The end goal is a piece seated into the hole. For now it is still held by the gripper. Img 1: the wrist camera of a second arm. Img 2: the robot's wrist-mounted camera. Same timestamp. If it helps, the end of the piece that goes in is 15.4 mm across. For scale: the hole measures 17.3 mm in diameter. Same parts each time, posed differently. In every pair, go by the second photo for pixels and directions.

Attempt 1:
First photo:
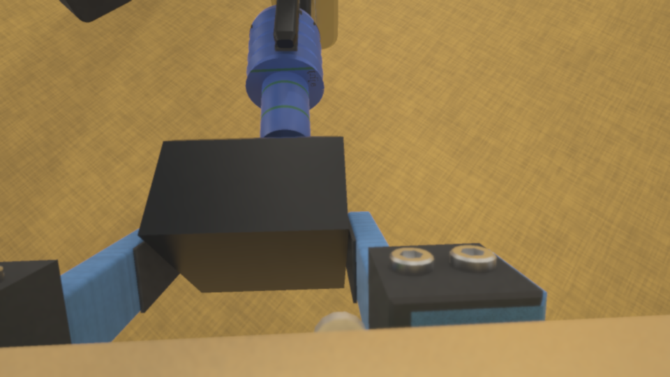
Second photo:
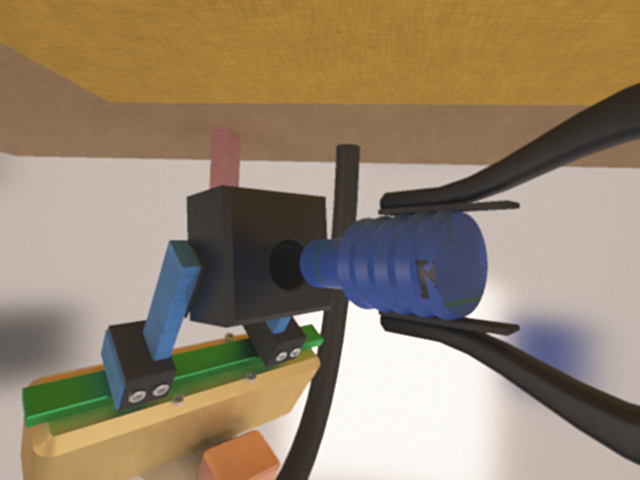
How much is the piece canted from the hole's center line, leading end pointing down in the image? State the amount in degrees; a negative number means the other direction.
-1
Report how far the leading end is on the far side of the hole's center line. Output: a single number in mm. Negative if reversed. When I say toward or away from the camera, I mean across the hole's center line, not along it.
3
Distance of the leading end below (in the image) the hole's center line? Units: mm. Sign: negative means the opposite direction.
0

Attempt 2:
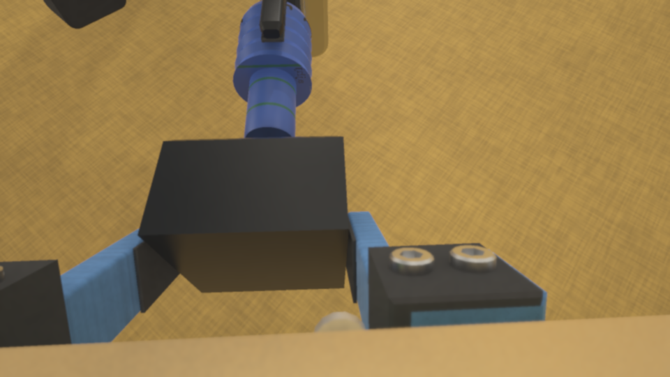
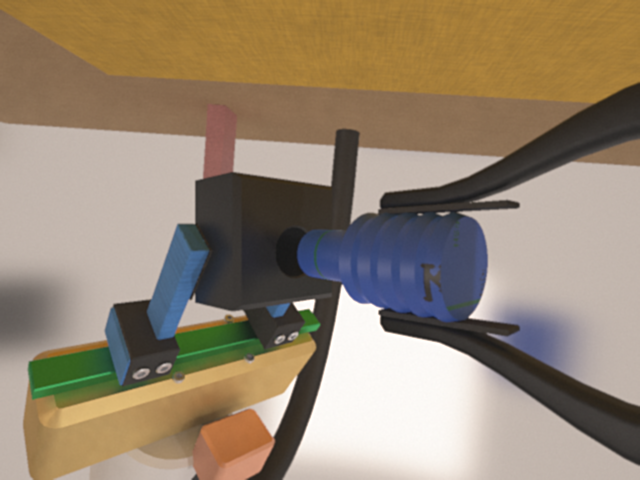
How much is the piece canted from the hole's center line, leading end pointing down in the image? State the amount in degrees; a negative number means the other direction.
-3
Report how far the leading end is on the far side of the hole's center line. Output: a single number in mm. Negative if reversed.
-2
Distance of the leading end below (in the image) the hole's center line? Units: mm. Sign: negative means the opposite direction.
0

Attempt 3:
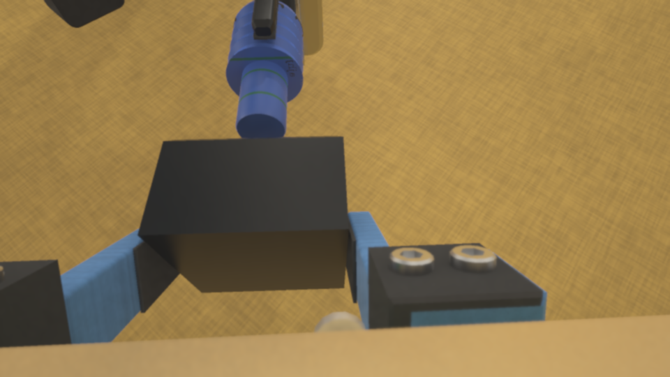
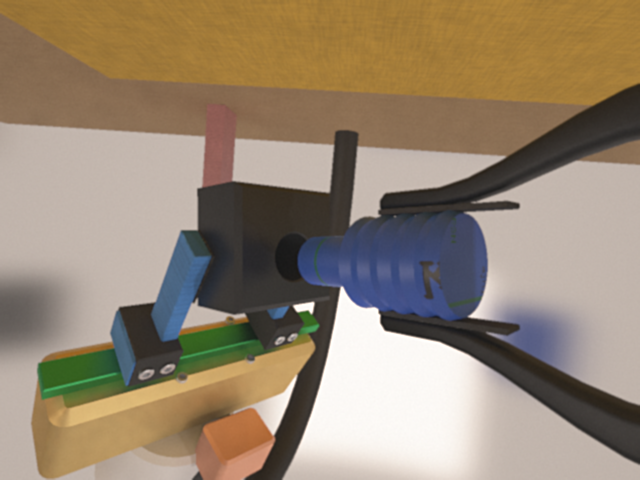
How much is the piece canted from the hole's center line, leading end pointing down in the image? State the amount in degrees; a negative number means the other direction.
1
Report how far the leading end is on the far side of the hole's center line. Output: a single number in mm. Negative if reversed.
-5
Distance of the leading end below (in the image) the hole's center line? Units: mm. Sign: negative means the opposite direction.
1

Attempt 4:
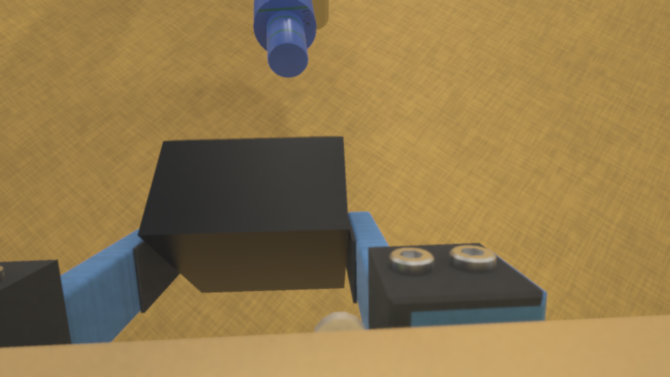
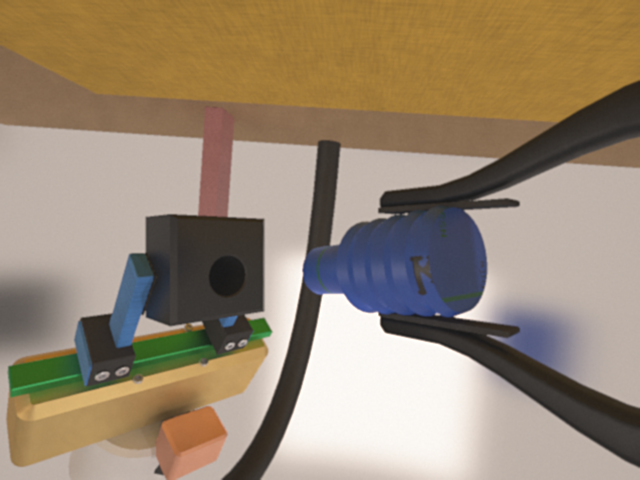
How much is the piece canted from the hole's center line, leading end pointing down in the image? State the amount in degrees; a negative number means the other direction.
5
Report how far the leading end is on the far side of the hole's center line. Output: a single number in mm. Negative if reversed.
1
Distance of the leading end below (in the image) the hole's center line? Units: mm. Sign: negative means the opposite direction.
-5

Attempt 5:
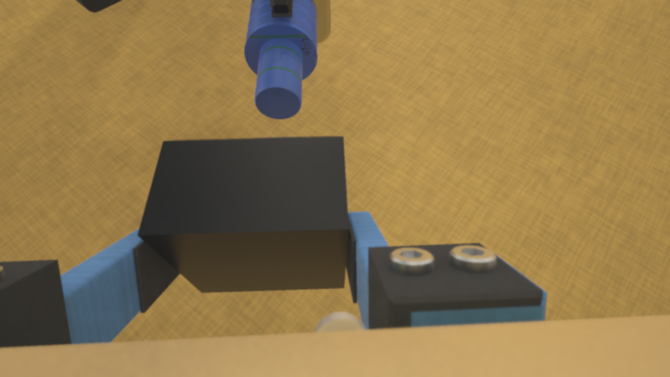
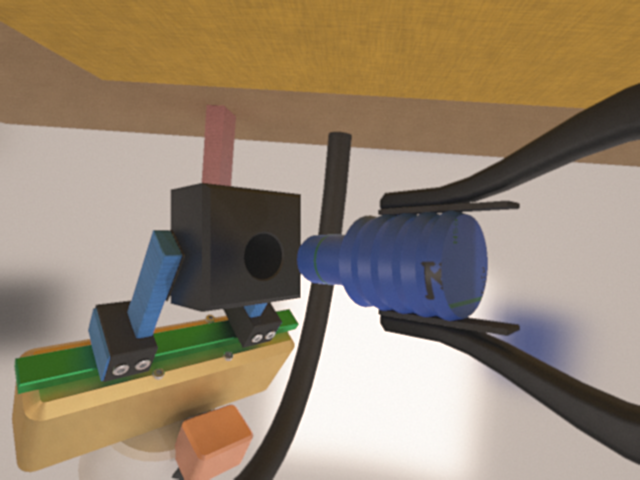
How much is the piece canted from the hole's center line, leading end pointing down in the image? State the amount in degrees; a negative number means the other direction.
0
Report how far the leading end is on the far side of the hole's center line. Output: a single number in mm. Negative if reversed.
0
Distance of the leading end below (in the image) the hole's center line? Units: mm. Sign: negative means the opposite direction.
0
